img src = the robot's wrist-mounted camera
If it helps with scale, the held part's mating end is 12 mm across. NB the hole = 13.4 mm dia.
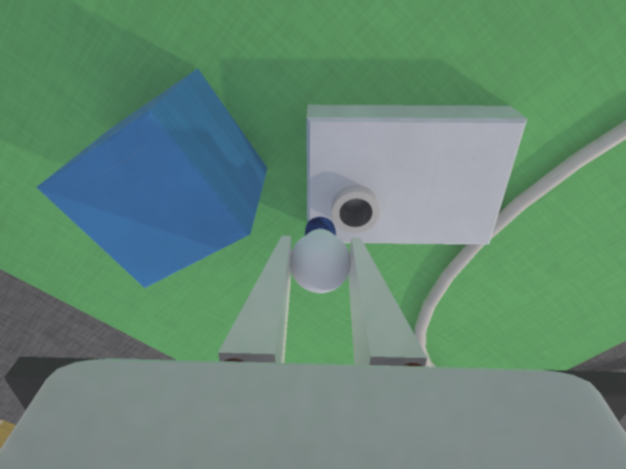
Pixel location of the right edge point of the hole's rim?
[372, 211]

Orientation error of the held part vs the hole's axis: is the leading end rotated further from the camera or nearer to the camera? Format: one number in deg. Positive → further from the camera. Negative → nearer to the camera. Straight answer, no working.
7

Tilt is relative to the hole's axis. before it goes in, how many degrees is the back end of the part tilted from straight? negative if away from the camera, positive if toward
+7°

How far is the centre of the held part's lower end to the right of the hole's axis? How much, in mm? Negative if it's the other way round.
-14.4

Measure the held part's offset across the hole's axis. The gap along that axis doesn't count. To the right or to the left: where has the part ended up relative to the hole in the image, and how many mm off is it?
To the left, 14.4 mm

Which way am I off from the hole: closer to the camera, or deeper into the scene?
Deeper into the scene.

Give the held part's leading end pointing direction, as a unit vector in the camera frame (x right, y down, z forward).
[0.01, -0.46, 0.89]

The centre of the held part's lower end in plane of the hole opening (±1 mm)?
No

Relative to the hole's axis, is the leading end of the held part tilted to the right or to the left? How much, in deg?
1 degree left

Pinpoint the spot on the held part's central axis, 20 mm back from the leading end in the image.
[320, 255]

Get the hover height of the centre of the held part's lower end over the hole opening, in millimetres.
9.3

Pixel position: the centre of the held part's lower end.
[320, 229]

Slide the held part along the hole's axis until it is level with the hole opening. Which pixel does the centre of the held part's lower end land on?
[320, 217]

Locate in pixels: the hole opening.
[355, 213]
